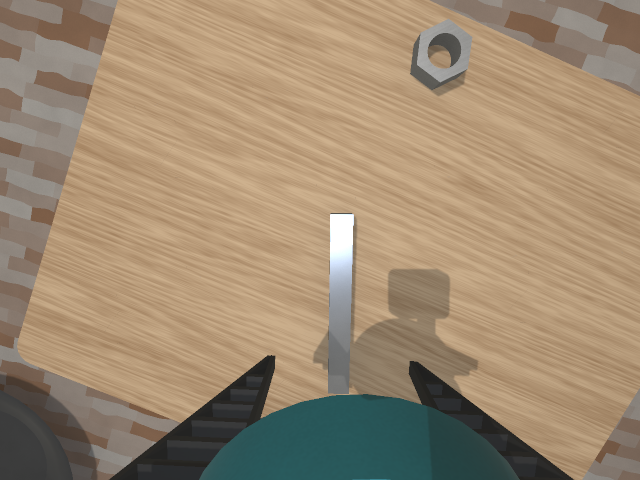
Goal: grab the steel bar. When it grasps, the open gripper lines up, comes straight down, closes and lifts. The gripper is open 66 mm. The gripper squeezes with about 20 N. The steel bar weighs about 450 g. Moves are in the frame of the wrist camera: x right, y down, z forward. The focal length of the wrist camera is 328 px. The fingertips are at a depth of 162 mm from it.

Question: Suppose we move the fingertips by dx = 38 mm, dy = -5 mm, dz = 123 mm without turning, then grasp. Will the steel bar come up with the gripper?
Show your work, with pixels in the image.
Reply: Open fingertips: (338, 303) and (414, 306)
Their height above the table: 12 mm
Way in: a finger hits the steel bar at (334, 302).
Answer: No.

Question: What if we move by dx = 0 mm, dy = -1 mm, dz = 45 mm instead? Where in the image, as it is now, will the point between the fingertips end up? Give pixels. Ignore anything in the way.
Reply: (337, 335)

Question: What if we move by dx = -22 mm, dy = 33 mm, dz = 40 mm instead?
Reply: (301, 392)

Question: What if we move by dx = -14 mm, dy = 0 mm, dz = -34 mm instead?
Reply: (310, 396)

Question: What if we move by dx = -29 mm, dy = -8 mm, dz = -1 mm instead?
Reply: (283, 349)

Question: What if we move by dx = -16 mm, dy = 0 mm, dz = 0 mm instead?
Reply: (308, 364)

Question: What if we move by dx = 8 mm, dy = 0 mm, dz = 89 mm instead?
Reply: (345, 320)

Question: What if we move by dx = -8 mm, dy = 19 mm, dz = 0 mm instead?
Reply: (325, 404)

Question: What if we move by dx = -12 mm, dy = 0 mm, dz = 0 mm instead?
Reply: (318, 364)
